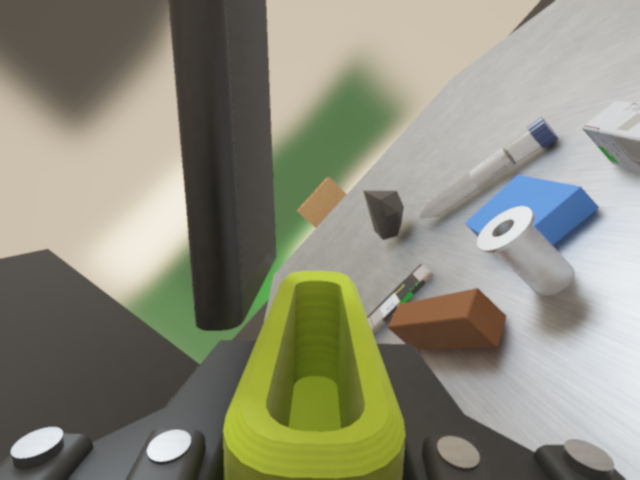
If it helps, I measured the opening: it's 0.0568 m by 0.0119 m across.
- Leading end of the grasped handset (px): (249, 281)
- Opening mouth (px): (317, 322)
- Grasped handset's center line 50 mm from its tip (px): (235, 31)
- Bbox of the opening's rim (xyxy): [258, 280, 370, 431]
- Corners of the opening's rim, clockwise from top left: (296, 280), (340, 281), (370, 431), (258, 429)
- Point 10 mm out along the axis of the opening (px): (318, 271)
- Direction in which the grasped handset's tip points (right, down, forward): [0.02, 0.99, 0.17]
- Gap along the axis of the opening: 4.6 mm
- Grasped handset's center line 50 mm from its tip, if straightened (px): (246, 31)
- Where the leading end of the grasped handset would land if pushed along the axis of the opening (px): (249, 300)
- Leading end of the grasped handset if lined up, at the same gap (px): (317, 299)
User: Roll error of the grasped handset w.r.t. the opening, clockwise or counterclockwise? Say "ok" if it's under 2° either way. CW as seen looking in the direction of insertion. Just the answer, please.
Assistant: ok
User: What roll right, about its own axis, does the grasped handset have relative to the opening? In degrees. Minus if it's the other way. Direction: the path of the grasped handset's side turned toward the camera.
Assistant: +1
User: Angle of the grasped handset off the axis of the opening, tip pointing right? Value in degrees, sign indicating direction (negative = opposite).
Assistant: +2
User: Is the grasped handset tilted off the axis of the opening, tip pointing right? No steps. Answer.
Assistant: Yes
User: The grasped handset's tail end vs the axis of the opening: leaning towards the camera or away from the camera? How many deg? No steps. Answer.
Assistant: 0°
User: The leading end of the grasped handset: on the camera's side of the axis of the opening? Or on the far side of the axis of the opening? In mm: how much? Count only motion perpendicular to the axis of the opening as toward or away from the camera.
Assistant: Far side, 12.7 mm
